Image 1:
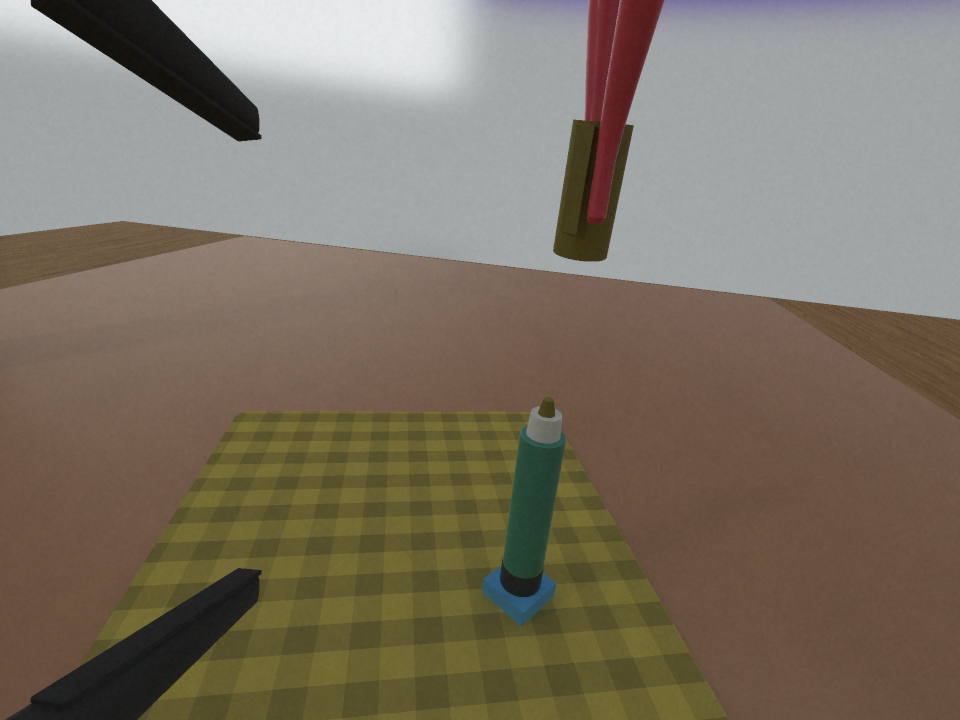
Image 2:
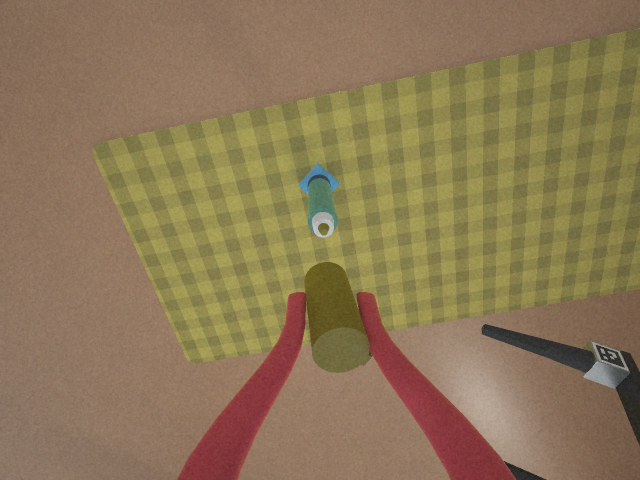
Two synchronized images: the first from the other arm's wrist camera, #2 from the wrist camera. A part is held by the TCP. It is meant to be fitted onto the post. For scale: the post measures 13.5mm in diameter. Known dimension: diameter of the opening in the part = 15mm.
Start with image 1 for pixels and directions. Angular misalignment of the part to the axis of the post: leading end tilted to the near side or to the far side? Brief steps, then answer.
If it were straight, the part would be seen about 81° from end-on
It's seen about 77° from end-on
Its rear end leans 81 - 77 = 4° to the near side, so its leading end points to the far side
Answer: Far side
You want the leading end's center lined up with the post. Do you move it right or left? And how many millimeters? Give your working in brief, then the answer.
Leading end at (579, 254), post at (548, 399)
Gap along the axis ≈ 55.0 mm
Pushed straight on, it lands at (555, 398)
Its miss has a component of 6.9 px right
Scale that way ≈ 2.65 px/mm
Offset = 6.9 / 2.65 = 2.6 mm
Answer: Left, 2.6 mm
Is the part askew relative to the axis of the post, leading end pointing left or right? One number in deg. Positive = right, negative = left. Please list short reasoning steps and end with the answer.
Leading end at (579, 254)
10 mm back along its center line: (584, 224)
If it were straight, that would be at (584, 224)
The difference has a component of 0.4 px right
At about 3.05 px/mm, that's 0.4 / 3.05 = 0.1 mm
Its rear end leans asin(0.1 / 10) = 1° that way, so its leading end points left
Answer: -1
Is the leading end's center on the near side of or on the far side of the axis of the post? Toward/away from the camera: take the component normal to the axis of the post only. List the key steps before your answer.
Image 1: leading end at (579, 254), post at (548, 399)
Image 2: leading end at (325, 280), post at (324, 232)
Let g be the gap along the axis, d the offset away from image 1's camera, and s the offset to the right in image 1
s ≈ 2.6 mm
In image 1 it looks 50.4 mm out along the axis: 0.9 g + 0.44 d = 50.4
In image 2 it looks -1.4 mm across the axis (right is positive): -0.96 d + 0.27 s = -1.4
Solving: g = 54.9 mm, d = 2.2 mm
Answer: Far side
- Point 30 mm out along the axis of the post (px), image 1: (560, 324)
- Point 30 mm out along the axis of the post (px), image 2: (326, 258)
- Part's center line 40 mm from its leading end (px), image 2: (340, 349)
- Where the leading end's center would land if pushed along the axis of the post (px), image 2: (321, 227)
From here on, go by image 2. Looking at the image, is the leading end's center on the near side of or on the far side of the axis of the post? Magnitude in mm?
Near side, 3.1 mm
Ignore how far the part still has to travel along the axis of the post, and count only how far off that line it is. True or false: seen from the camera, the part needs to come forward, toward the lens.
False
